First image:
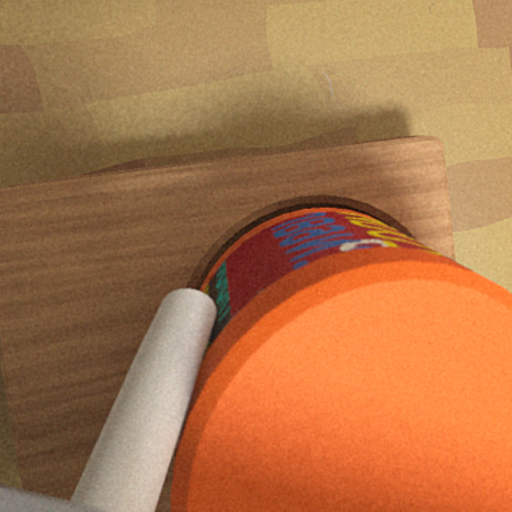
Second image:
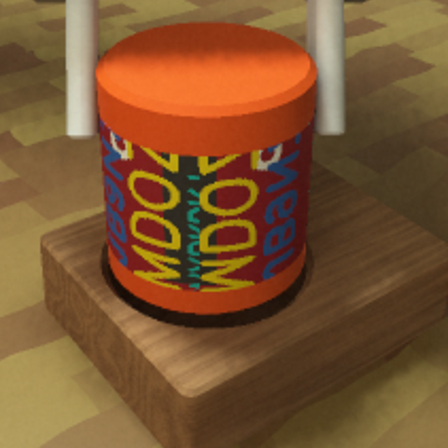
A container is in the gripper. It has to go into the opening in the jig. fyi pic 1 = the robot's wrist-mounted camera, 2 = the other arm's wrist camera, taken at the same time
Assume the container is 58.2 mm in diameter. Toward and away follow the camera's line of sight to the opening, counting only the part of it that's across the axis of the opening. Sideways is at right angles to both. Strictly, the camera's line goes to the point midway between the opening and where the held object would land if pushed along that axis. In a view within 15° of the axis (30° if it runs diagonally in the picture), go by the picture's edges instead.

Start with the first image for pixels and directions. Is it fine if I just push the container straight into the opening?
Yes. It's lined up and straight, so guide it straight in.
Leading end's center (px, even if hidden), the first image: [319, 329]
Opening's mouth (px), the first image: [318, 328]
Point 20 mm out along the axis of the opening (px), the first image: [332, 357]
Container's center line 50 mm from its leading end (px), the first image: [374, 430]
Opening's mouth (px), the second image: [207, 255]
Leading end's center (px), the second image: [207, 253]
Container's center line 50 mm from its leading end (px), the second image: [207, 104]
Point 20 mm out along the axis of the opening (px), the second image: [209, 200]
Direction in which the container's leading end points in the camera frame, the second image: [-0.01, 0.89, 0.46]
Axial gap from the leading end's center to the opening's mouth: 1 mm
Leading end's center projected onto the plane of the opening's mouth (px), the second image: [207, 255]
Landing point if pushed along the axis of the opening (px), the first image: [318, 328]
